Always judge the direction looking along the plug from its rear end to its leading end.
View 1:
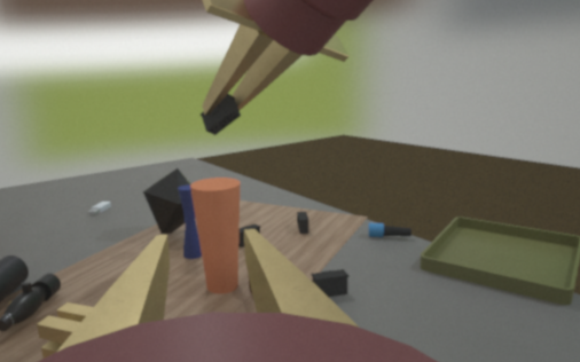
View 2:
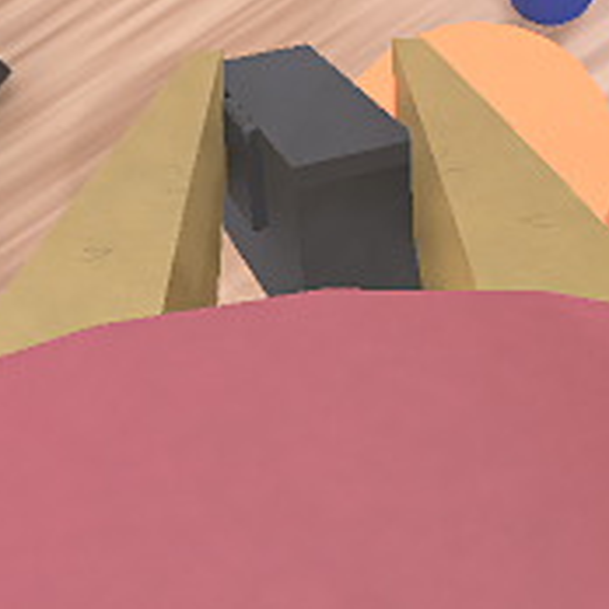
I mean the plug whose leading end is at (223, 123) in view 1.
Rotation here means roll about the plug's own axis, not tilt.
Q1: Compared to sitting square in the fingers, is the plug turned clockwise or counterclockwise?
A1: Counterclockwise
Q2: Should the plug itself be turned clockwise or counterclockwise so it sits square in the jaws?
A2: Clockwise
